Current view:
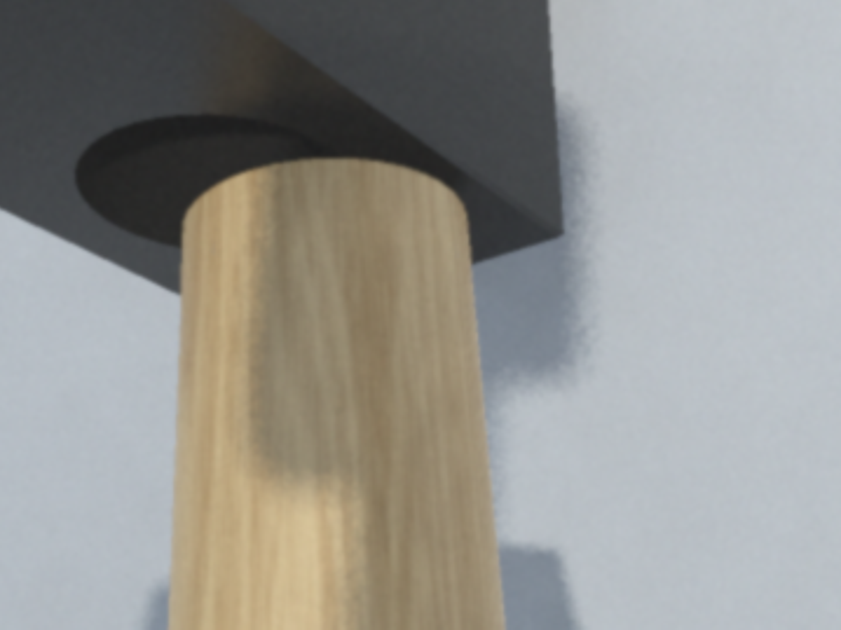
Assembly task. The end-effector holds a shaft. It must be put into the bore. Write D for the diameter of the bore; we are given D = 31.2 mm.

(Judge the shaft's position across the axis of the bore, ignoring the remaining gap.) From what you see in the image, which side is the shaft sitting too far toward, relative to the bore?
The right
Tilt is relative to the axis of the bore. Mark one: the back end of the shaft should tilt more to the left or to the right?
left
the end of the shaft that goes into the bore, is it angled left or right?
left
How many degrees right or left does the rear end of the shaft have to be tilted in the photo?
4° left.
